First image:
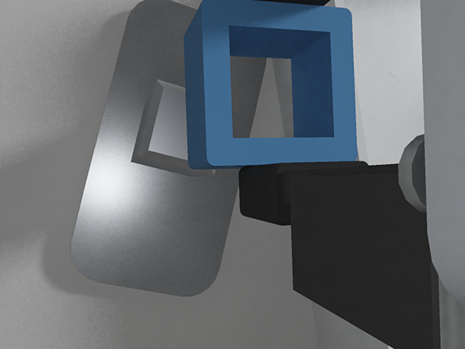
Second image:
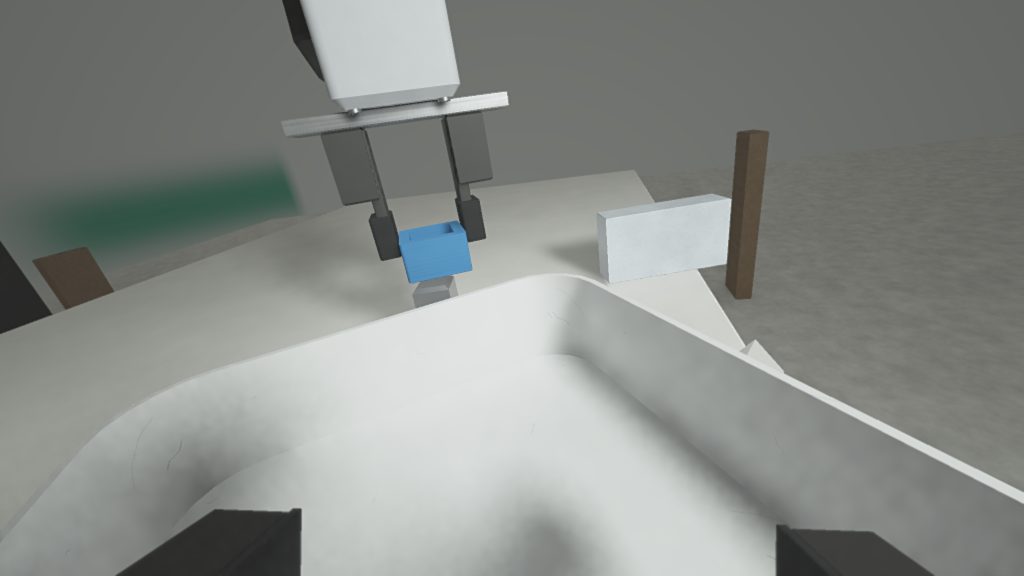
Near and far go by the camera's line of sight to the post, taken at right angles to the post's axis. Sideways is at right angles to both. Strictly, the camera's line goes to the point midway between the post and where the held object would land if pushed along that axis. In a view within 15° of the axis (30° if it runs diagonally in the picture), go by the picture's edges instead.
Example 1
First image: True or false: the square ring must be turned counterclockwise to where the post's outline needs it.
False

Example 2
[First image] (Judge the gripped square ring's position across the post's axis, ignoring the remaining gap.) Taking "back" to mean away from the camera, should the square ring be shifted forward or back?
forward
